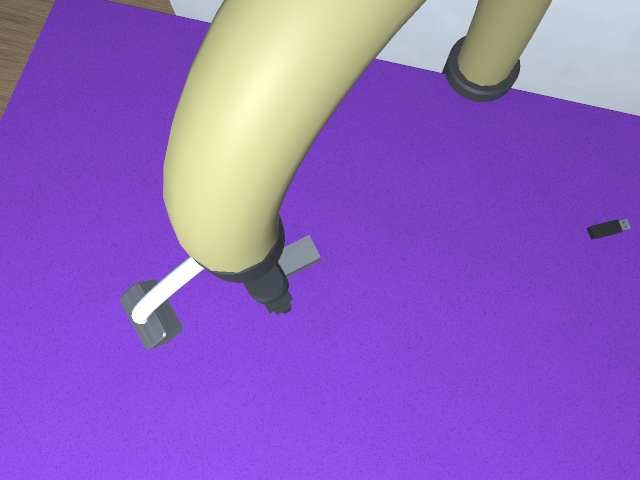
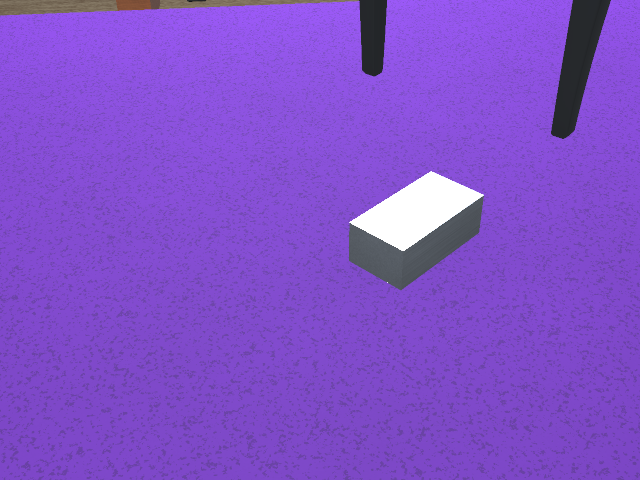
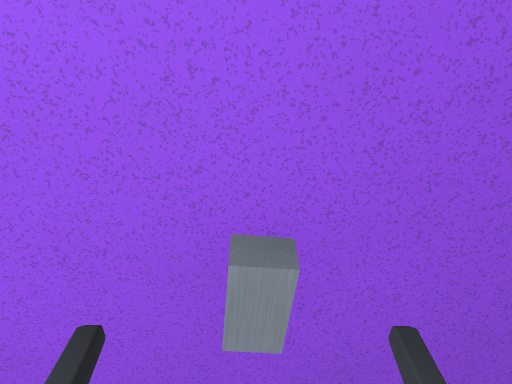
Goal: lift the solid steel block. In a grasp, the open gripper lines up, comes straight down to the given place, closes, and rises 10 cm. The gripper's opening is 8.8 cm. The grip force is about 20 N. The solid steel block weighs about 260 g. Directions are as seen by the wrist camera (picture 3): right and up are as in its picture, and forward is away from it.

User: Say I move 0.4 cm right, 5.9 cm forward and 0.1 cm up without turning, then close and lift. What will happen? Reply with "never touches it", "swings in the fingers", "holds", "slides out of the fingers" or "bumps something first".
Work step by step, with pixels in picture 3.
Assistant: Open fingertips: (167, 280) and (351, 281)
Their height above the table: 0.6 cm
Way in: clear.
The fingers overlap it by 1.5 cm from their tips.
Width at the pads: 2.9 cm
Once gripped, the pads press on it about 5° from head-on.
Weight: about 260 g
Center of mass: (257, 296), 0.5 cm horizontally from the middle of where it's gripped
The pads can hold that.
Answer: holds

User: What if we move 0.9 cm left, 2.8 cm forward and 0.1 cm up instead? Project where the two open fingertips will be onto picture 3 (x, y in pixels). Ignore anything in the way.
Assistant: (113, 299) and (339, 300)

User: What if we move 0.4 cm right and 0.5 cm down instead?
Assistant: (115, 348) and (401, 349)

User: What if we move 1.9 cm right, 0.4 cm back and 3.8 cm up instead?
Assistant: (164, 209) and (460, 211)

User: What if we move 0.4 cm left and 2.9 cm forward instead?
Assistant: (125, 301) and (350, 302)
